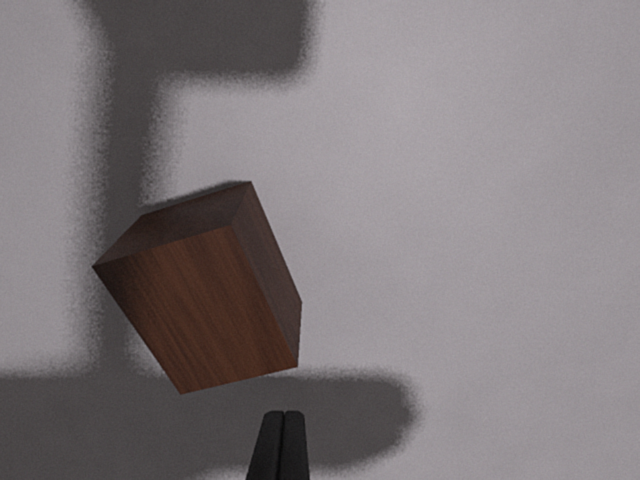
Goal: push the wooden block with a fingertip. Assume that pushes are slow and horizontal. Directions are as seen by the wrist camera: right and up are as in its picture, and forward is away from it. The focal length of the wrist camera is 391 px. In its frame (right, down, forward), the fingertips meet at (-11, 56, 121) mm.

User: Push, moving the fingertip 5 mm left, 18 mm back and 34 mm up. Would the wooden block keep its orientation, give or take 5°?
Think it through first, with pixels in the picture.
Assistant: The push goes from (285, 420) to (259, 322).
In the picture, it goes mostly up.
The center of mass is at (216, 287).
The push's line passes right of the center of mass.
Pushing up, right of the center of mass, turns it counterclockwise.
Answer: No.

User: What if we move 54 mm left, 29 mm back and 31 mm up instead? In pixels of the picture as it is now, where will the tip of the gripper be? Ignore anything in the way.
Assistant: (43, 346)

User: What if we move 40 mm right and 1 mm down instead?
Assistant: (412, 423)

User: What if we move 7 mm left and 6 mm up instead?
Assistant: (262, 402)
